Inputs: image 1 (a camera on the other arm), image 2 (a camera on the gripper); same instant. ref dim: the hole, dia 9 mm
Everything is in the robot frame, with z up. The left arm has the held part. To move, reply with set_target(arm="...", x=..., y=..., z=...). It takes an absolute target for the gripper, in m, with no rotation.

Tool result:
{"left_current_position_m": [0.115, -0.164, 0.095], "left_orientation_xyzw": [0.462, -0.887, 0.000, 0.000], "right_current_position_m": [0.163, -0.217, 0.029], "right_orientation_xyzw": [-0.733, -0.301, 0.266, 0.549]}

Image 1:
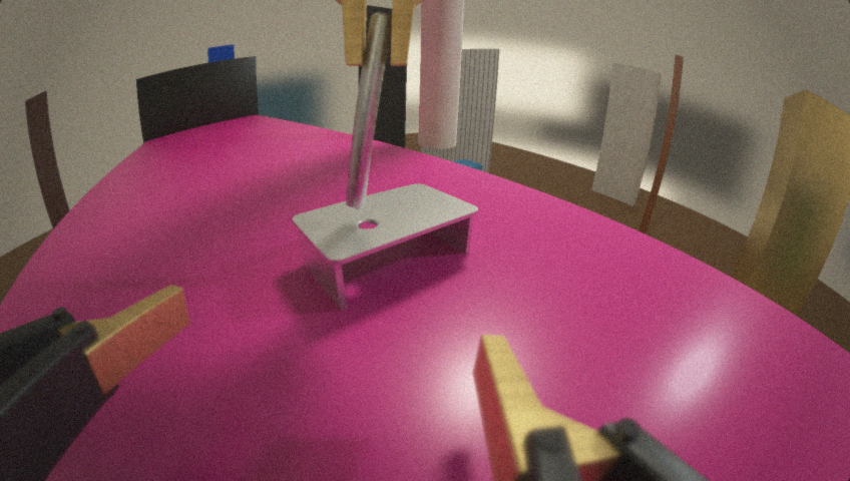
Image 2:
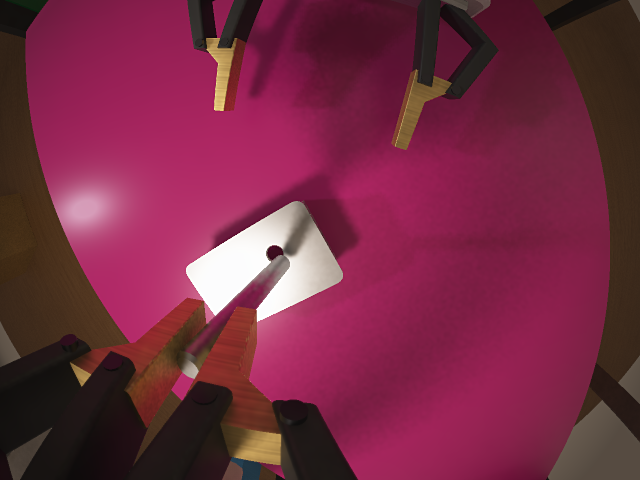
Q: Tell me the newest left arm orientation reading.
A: [0.462, -0.887, 0.000, 0.000]
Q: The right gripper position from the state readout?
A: [0.163, -0.217, 0.029]
